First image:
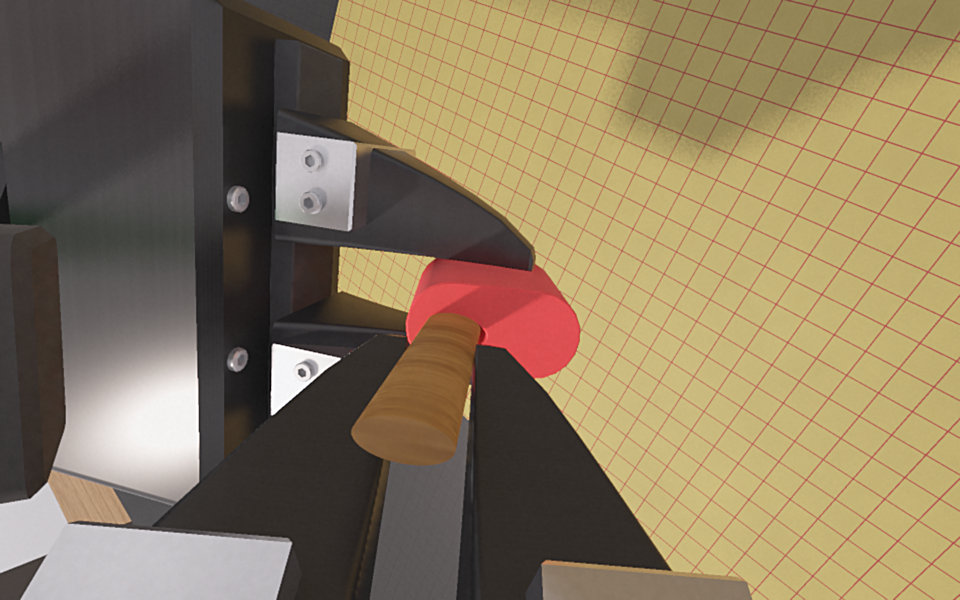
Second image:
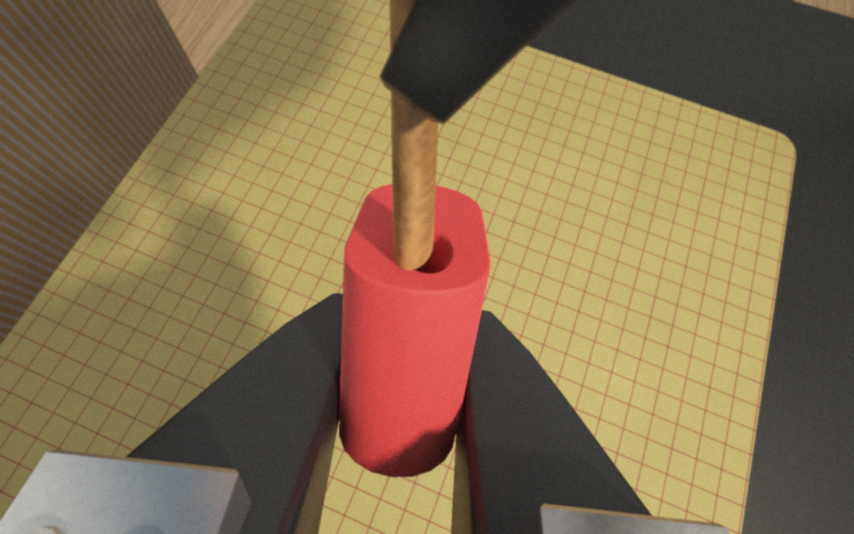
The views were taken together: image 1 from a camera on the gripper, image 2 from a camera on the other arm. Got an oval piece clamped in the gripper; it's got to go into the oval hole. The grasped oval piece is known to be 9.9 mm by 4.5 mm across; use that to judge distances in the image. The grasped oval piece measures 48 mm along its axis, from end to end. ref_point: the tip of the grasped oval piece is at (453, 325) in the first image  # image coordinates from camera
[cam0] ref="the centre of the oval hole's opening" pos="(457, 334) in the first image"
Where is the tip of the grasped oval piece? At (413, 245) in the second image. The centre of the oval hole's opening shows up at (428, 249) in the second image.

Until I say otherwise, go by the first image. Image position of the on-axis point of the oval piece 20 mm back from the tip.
(440, 356)
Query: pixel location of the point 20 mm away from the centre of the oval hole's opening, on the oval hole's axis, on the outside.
(455, 377)
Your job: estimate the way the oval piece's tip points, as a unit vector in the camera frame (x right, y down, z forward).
[0.06, -0.18, 0.98]
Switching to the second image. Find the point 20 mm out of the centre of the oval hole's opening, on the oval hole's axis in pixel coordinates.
(451, 69)
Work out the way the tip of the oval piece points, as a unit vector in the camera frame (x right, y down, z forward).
[-0.02, 0.82, 0.57]
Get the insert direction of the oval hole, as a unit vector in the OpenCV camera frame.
[-0.11, 0.86, 0.50]
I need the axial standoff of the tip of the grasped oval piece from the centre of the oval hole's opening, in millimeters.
0.6
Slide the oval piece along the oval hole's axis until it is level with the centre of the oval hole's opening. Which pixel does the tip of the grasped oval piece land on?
(413, 250)
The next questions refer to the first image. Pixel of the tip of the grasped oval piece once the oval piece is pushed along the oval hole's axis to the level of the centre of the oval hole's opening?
(453, 324)
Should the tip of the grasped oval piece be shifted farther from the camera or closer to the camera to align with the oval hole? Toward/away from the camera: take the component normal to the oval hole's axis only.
farther
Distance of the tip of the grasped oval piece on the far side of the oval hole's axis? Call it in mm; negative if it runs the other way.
-1.8
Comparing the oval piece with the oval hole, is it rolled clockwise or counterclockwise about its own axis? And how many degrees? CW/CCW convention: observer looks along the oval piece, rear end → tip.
3.6° clockwise
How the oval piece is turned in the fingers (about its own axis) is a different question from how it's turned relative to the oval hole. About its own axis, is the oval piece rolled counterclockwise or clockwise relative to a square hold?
clockwise
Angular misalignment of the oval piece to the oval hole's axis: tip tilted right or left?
right
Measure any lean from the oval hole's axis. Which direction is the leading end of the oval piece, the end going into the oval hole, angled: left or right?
right
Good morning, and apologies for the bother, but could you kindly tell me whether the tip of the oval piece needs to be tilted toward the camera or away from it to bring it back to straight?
Toward
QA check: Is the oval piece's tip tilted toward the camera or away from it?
The tip is tilted 5.0° away from the camera.
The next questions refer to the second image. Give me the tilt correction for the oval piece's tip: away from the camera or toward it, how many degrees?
Toward the camera, 5.2°
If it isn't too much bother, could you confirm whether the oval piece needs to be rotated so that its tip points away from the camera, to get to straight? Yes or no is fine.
No
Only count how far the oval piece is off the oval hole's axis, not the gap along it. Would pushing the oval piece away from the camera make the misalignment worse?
No
